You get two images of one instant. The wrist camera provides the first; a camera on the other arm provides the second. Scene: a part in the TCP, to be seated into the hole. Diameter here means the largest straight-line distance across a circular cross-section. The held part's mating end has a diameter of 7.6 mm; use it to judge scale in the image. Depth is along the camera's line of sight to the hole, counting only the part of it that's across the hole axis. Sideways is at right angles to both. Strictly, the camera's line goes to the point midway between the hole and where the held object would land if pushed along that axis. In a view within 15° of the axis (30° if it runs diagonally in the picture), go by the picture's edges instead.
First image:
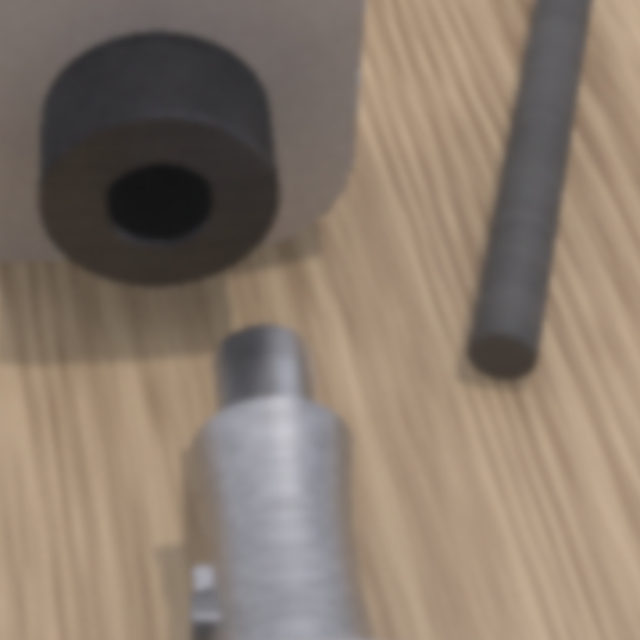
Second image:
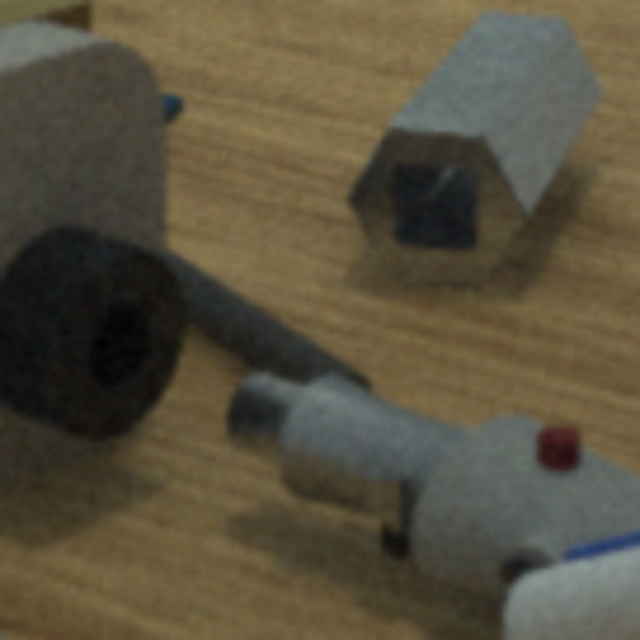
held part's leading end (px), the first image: (261, 357)
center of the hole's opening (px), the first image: (160, 206)
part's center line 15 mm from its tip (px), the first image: (278, 522)
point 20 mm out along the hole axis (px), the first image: (169, 408)
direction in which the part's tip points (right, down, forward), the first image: [-0.09, -0.65, 0.75]
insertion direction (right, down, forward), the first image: [-0.09, -0.65, 0.75]
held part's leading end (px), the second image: (250, 412)
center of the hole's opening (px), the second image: (122, 345)
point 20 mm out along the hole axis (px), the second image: (275, 400)
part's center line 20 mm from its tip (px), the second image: (410, 470)
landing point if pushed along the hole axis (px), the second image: (173, 383)
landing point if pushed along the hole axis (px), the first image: (251, 258)
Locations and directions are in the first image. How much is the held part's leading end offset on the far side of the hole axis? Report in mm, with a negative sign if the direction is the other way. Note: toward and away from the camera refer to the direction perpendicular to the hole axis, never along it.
6
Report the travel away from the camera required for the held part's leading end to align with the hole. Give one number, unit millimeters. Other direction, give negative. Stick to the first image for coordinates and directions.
-6
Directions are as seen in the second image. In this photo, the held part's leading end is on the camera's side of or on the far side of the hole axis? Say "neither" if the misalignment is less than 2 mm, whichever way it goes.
far side
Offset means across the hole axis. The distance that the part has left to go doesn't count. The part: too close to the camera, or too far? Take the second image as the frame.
Too far
